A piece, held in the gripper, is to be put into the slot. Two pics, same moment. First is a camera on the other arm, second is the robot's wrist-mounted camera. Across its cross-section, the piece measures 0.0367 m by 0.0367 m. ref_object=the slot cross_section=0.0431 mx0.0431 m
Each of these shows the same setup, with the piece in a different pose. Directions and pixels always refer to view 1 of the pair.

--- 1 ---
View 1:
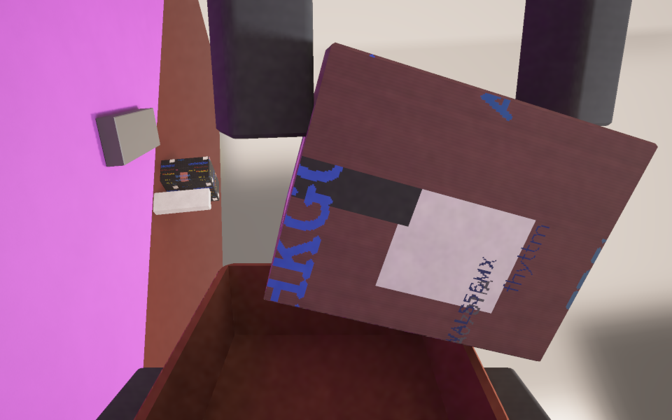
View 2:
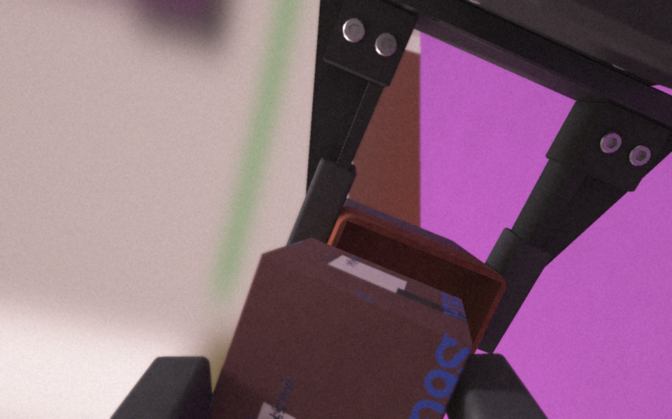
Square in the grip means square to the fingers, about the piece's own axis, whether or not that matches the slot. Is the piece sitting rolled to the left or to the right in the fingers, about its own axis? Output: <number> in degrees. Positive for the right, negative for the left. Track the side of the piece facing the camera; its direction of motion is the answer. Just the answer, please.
-21
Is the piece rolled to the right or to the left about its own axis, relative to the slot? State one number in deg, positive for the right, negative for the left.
2
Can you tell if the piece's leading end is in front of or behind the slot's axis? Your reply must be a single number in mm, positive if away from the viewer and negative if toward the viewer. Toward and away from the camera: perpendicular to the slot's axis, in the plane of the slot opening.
2.8
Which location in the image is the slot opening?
(325, 323)
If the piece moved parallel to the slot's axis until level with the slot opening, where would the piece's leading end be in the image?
(383, 315)
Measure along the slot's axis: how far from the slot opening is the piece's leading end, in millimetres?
9.8 mm

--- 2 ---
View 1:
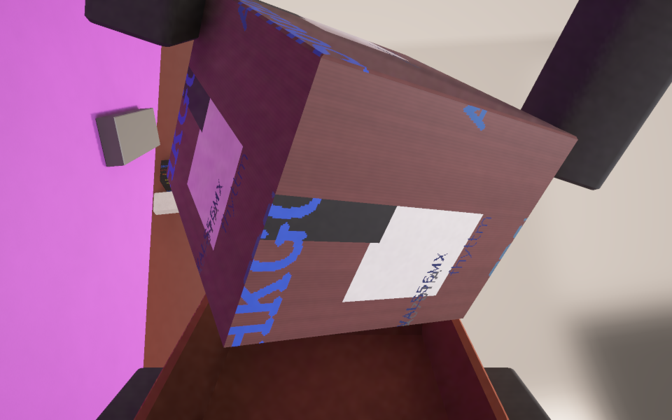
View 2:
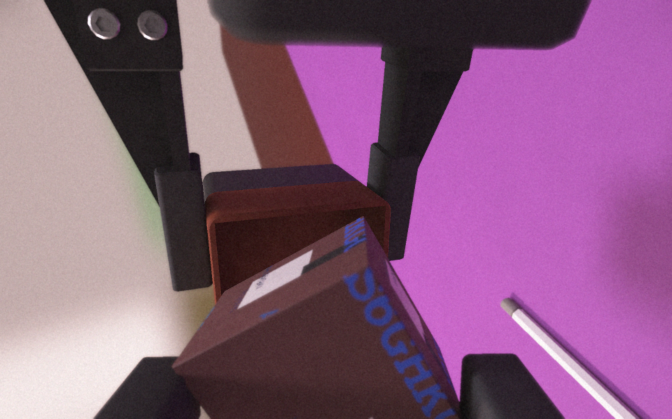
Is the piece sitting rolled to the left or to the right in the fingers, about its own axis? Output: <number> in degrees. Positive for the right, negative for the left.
29
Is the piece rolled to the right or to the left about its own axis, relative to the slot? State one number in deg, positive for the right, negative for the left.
30
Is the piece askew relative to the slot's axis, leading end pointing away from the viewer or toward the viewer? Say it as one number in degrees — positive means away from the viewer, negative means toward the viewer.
8
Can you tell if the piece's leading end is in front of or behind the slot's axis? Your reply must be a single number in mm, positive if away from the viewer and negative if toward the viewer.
-0.1
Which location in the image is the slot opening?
(325, 323)
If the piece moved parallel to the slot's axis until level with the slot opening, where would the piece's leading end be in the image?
(309, 324)
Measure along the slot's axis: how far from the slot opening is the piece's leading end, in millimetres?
14.6 mm
